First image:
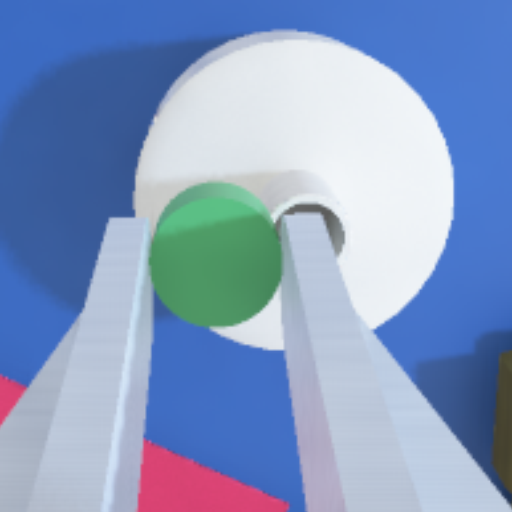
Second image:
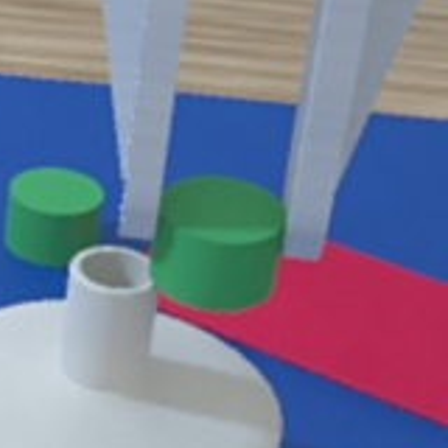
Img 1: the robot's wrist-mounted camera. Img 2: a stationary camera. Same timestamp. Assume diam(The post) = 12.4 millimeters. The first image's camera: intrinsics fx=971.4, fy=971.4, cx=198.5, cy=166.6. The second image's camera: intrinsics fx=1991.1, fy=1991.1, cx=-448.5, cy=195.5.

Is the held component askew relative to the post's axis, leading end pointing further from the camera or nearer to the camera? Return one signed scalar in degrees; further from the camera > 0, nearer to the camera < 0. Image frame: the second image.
+2
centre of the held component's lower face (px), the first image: (215, 241)
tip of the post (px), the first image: (307, 238)
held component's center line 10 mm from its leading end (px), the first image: (215, 260)
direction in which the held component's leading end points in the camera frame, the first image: [0.01, -0.16, 0.99]
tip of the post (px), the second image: (115, 269)
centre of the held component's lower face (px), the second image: (210, 278)
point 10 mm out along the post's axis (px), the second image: (124, 208)
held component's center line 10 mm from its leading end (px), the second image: (220, 218)
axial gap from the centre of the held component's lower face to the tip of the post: 0 mm
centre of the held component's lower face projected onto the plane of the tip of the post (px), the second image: (209, 280)
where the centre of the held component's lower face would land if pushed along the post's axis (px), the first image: (215, 240)
